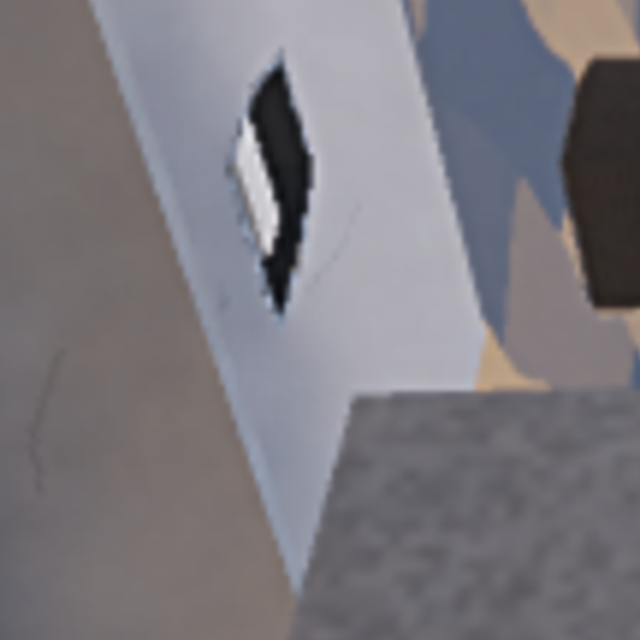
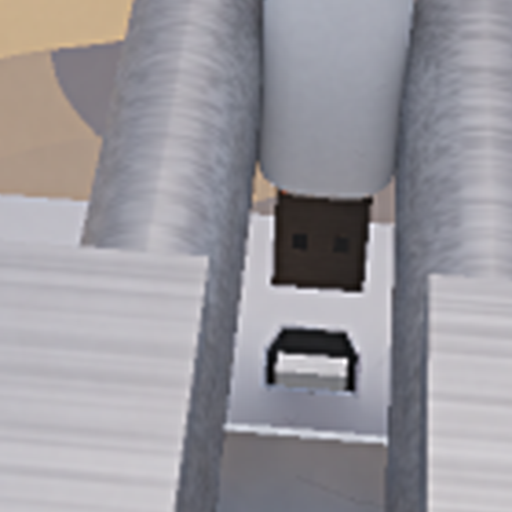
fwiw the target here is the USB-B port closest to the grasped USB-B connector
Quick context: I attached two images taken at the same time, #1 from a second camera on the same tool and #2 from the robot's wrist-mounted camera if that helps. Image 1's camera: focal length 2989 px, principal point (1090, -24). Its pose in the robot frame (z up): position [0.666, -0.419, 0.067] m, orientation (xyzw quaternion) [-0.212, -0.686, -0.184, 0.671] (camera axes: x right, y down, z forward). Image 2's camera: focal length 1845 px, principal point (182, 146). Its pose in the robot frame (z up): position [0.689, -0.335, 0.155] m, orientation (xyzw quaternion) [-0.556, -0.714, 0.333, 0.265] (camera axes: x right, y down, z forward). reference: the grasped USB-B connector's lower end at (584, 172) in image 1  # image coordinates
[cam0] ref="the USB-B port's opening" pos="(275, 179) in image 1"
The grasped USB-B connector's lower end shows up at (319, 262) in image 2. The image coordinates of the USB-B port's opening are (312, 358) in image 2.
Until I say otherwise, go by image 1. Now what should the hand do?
It's lined up and straight, so push it straight in.

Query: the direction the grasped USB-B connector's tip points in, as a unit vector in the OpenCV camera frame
[-1.00, 0.03, 0.03]

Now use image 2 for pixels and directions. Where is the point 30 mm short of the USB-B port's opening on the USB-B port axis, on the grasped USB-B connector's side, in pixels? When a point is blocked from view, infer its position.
(331, 103)

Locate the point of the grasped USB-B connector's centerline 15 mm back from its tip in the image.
(328, 130)

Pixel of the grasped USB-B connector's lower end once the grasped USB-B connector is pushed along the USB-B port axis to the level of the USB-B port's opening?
(311, 359)

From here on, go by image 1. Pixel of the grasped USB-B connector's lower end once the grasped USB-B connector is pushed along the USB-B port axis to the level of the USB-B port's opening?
(274, 181)
